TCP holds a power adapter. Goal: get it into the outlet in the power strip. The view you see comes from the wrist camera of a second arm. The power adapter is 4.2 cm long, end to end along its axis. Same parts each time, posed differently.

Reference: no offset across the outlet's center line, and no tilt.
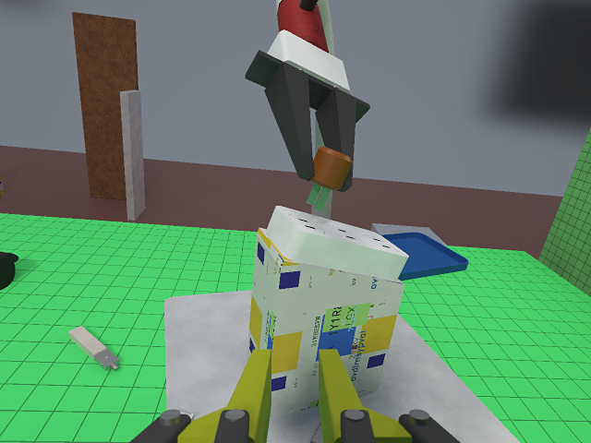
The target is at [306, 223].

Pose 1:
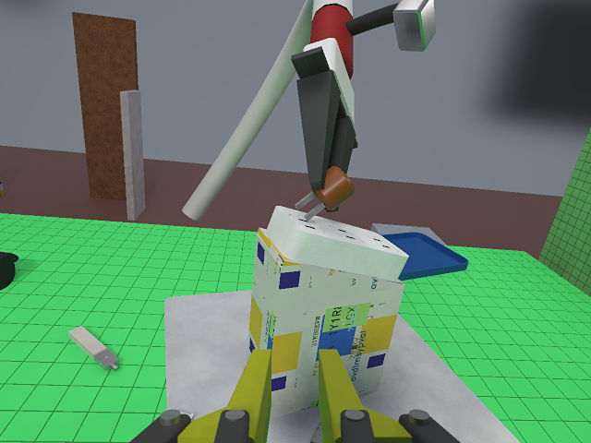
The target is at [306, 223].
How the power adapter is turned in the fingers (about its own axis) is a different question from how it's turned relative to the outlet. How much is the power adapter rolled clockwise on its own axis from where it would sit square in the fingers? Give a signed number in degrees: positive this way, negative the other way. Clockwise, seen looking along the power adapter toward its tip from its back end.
-4
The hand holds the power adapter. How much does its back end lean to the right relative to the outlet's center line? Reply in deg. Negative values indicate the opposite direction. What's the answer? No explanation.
29
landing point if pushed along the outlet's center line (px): [298, 218]
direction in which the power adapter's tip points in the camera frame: [-0.79, 0.62, -0.01]

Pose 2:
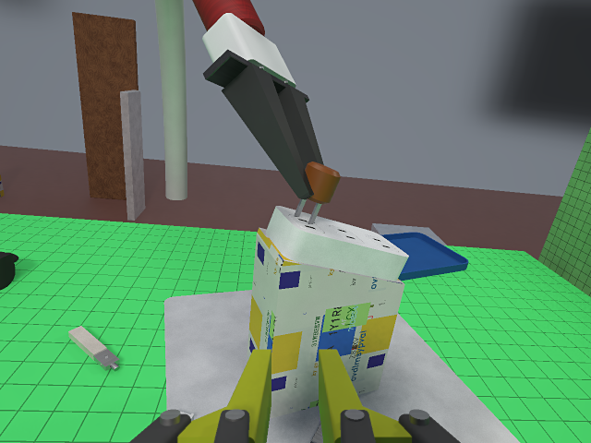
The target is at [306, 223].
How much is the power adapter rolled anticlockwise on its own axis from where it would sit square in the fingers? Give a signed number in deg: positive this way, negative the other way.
0
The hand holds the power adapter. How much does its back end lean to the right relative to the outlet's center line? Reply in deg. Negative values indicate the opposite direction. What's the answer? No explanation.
0
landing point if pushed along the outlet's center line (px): [303, 220]
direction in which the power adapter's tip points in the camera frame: [-0.37, 0.90, 0.24]

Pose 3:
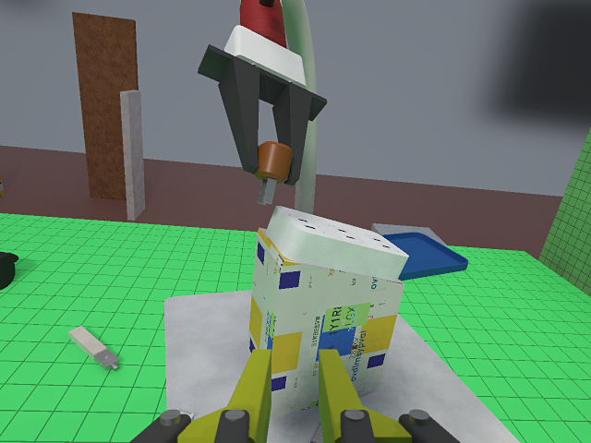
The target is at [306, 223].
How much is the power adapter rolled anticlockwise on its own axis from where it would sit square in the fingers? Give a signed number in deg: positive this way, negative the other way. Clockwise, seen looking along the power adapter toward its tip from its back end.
-8
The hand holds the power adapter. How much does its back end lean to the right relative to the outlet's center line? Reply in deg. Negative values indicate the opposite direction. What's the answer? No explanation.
-10
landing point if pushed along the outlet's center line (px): [262, 208]
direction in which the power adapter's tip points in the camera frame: [-0.20, 0.98, -0.08]

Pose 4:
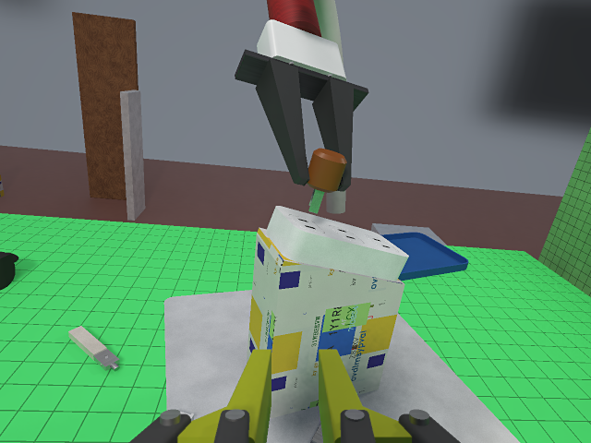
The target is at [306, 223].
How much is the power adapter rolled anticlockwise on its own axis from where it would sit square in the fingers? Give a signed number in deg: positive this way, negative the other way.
-25
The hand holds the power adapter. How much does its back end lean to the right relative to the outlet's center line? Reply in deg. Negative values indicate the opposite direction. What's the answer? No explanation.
-4
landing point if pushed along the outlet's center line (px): [306, 223]
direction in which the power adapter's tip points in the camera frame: [-0.28, 0.89, 0.36]

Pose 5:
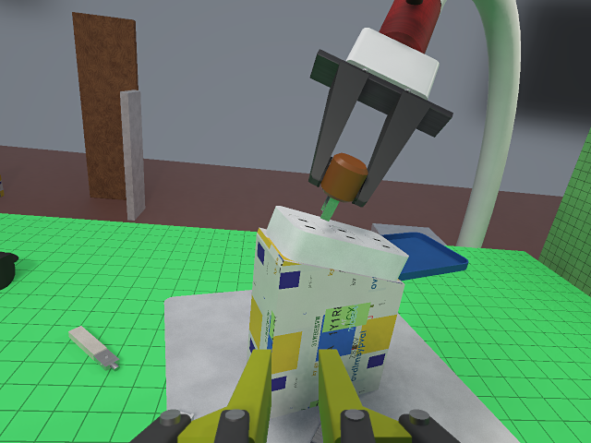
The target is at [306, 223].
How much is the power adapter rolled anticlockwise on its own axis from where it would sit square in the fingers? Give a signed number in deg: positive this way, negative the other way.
6
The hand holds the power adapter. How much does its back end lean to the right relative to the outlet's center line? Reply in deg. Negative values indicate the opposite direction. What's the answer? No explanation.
4
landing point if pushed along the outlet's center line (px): [316, 233]
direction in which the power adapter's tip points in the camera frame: [-0.39, 0.81, 0.45]

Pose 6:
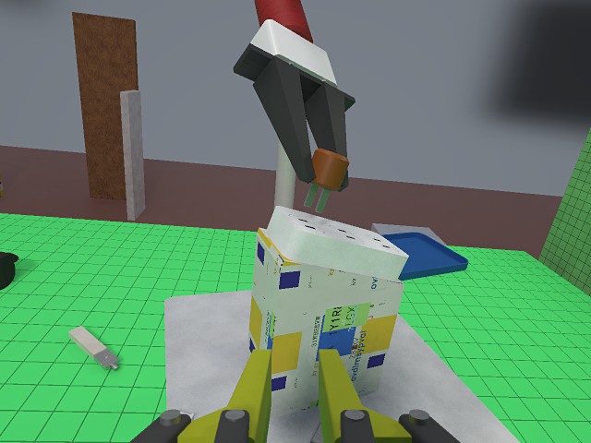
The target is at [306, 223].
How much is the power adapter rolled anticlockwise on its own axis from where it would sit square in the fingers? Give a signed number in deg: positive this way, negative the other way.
4
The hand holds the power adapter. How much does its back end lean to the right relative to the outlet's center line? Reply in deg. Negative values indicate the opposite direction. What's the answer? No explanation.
-2
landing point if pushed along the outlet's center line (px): [306, 223]
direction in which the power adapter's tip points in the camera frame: [-0.34, 0.93, 0.17]

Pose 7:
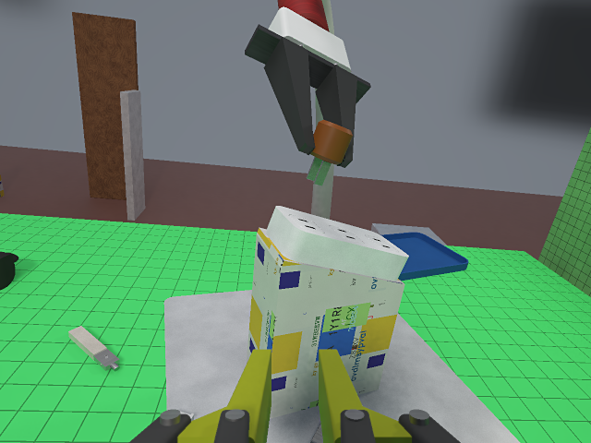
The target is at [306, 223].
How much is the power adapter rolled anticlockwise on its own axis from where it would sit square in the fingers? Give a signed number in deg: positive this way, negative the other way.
0
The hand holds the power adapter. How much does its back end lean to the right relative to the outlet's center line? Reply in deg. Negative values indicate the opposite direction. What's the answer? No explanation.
0
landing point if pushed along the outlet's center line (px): [298, 220]
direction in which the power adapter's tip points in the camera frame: [-0.36, 0.90, 0.24]
